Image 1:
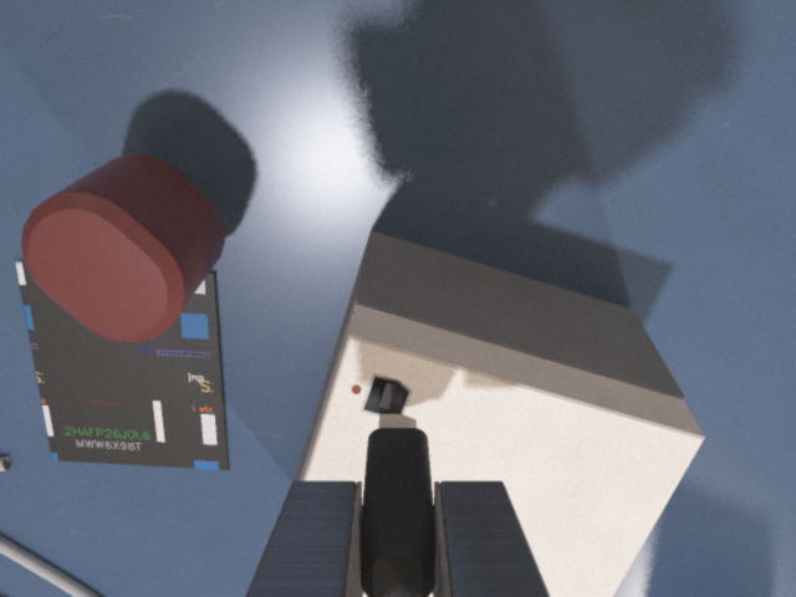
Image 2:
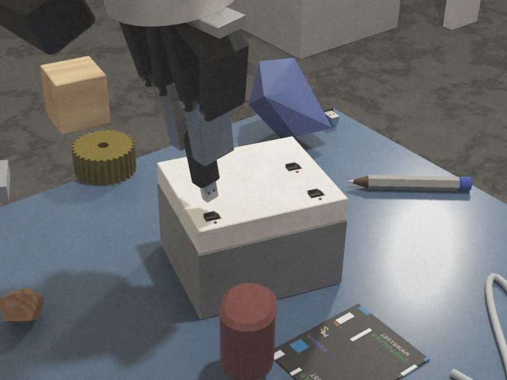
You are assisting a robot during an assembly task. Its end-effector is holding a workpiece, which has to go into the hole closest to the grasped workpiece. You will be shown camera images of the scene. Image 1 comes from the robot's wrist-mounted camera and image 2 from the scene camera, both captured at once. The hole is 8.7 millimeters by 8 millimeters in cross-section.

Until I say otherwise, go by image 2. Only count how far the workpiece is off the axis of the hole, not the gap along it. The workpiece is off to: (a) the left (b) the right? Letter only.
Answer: a
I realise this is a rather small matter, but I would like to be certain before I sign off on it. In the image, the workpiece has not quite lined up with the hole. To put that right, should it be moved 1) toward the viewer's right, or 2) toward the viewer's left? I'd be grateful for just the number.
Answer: 1
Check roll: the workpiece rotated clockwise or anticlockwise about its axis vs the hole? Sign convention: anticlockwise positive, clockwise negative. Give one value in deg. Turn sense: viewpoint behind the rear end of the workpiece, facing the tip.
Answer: 17
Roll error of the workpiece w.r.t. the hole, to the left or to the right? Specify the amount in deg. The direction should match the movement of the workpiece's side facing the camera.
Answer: right, 17°
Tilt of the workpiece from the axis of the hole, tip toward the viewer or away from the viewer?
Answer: away
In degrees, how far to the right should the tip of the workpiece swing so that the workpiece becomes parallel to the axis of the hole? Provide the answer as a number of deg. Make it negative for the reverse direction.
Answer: -8
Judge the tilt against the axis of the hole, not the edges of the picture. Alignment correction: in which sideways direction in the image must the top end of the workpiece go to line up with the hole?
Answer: Right
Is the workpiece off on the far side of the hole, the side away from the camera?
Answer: Yes
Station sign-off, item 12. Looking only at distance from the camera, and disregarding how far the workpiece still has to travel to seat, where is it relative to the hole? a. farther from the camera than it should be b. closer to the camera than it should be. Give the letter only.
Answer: a
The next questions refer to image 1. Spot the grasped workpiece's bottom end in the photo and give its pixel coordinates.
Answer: [397, 432]
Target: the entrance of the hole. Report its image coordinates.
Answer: [387, 398]
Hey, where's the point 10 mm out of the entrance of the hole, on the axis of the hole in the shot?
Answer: [384, 424]
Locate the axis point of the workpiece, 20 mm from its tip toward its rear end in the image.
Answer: [397, 484]
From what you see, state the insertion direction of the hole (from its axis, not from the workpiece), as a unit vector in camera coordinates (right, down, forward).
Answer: [0.04, -0.41, 0.91]
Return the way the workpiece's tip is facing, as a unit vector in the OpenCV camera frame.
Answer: [0.00, -0.28, 0.96]
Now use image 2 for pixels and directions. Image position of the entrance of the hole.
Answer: [211, 216]
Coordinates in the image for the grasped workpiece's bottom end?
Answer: [209, 197]
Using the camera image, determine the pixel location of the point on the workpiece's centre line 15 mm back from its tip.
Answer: [205, 175]
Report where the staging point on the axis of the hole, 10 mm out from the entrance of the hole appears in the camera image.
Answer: [211, 201]
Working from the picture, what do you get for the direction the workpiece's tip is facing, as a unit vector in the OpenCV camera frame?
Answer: [0.12, 0.79, 0.60]
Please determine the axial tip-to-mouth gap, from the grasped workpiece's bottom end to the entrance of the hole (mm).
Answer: 11.2 mm
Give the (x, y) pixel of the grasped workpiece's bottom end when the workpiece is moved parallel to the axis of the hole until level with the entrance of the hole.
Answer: [209, 213]
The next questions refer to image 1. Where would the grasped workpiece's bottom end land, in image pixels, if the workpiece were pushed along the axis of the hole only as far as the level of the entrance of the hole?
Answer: [400, 401]
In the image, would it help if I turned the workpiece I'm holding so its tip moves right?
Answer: Yes
